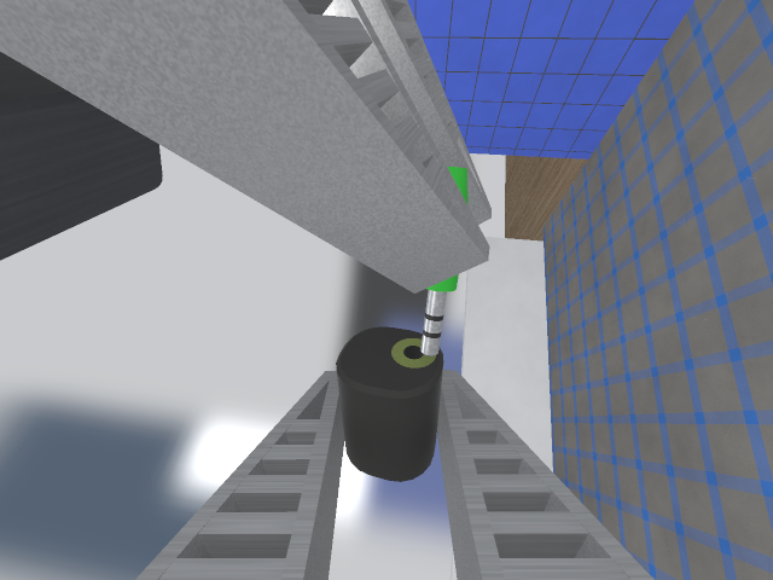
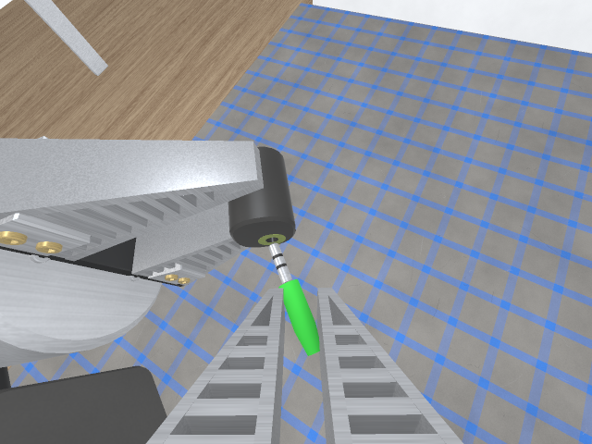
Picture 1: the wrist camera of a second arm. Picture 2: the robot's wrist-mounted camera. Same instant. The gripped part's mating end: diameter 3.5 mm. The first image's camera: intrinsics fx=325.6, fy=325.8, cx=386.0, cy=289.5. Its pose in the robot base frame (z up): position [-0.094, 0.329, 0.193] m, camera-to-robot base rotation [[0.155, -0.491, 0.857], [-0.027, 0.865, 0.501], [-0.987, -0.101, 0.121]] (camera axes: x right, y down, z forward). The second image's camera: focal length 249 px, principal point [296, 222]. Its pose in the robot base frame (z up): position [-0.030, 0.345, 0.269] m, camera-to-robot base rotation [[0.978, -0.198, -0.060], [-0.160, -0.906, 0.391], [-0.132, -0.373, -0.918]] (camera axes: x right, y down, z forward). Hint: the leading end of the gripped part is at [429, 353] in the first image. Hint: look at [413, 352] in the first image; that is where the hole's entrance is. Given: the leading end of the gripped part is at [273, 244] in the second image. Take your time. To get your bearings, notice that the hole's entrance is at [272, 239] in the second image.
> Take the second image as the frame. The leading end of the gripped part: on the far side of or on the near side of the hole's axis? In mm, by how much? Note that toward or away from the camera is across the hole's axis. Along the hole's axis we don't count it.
Far side, 3.1 mm
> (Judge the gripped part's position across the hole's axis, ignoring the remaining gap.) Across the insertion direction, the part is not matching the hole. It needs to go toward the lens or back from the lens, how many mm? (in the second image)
Toward the lens, 3.1 mm.
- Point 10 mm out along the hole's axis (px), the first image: [415, 310]
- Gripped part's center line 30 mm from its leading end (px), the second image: [308, 335]
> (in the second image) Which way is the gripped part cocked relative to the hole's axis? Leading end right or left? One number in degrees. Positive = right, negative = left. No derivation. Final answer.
-13
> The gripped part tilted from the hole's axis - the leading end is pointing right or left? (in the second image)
Left
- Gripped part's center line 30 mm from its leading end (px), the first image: [450, 197]
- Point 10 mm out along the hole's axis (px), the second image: [275, 269]
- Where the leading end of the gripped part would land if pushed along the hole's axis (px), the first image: [429, 355]
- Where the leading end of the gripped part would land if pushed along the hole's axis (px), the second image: [272, 243]
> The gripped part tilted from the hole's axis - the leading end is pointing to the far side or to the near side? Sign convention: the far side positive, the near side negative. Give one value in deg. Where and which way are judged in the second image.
-1
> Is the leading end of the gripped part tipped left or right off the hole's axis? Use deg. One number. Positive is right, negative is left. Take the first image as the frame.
-4
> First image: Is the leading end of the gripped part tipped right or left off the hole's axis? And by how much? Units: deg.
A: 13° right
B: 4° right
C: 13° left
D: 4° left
D
